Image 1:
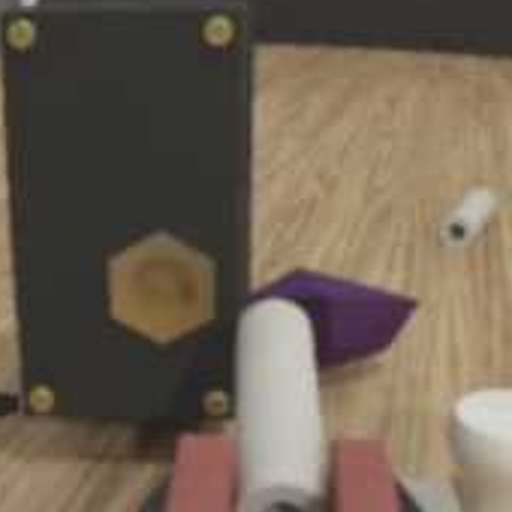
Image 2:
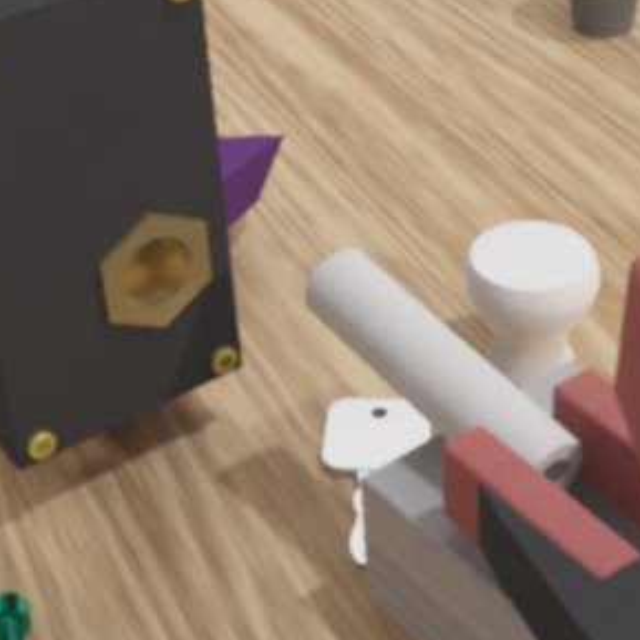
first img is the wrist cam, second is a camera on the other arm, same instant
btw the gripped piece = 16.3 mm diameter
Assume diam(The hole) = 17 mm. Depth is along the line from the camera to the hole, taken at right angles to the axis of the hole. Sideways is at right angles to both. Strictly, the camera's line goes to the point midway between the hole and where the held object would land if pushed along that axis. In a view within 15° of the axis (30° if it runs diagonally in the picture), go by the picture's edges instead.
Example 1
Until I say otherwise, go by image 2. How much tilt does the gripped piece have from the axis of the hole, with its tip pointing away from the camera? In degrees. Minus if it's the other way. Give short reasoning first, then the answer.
Tip at (335, 282)
50 mm back along its center line: (495, 426)
If it were straight, that would be at (490, 404)
The difference has a component of 19.4 px away from the camera
At about 3.18 px/mm, that's 19.4 / 3.18 = 6.1 mm
Its tail end leans asin(6.1 / 50) = 7° that way, so its tip points toward the camera
=> -7
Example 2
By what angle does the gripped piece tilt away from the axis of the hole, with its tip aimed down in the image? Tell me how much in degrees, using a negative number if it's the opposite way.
-3
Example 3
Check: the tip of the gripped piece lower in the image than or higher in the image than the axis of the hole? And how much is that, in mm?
Higher, 22.8 mm
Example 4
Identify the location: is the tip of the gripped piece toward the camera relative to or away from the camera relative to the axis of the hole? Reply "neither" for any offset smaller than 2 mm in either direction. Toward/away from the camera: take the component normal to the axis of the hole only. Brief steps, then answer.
Image 2: tip at (335, 282), hole at (157, 272)
Image 1: tip at (274, 332), hole at (161, 289)
Let g be the gap along the axis, d the offset away from image 2's camera, and s the offset downward in image 2
s ≈ -22.8 mm
In image 2 it looks 28.9 mm out along the axis: 0.67 g + 0.74 d + 0.04 s = 28.9
In image 1 it looks 26.7 mm across the axis (right is positive): 0.8 d - 0.6 s = 26.7
Solving: g = 26.5 mm, d = 16.3 mm
=> Away
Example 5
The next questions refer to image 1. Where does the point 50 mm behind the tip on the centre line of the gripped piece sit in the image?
(279, 466)
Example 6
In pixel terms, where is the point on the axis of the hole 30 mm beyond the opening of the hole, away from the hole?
(146, 333)
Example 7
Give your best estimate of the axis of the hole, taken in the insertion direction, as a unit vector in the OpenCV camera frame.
[0.00, -0.41, 0.91]
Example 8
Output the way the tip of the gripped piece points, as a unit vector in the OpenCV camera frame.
[-0.03, -0.52, 0.85]
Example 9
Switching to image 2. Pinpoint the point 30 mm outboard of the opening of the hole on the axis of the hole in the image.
(231, 340)
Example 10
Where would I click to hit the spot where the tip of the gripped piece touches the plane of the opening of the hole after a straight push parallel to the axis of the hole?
(267, 227)
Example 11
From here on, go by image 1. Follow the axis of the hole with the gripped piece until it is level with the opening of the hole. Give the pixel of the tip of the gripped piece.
(275, 293)
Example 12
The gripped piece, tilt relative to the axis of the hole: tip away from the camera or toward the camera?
Toward
